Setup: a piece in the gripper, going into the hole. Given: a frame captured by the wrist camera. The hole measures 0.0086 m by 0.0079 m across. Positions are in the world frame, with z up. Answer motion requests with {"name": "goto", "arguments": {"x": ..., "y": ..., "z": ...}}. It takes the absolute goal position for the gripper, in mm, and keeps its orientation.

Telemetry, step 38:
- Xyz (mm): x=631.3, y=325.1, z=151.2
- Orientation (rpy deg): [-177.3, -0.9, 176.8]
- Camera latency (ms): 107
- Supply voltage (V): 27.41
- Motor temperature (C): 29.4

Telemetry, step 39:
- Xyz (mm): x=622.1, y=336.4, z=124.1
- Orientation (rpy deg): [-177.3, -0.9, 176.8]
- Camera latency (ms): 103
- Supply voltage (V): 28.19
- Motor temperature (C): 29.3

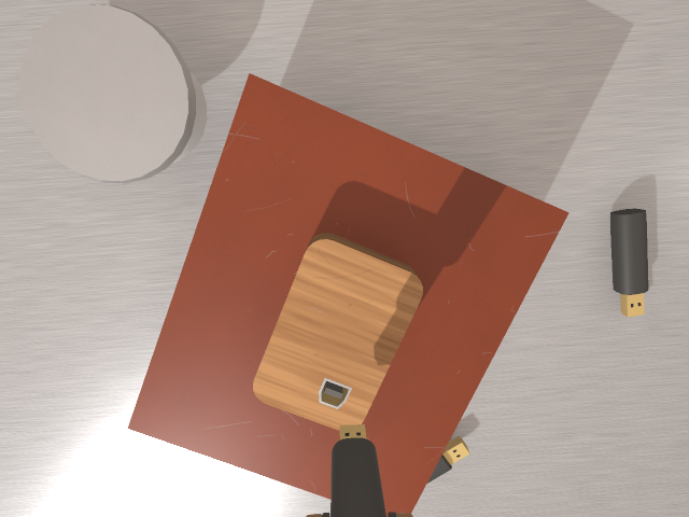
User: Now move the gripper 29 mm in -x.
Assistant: {"name": "goto", "arguments": {"x": 593.1, "y": 336.4, "z": 124.1}}
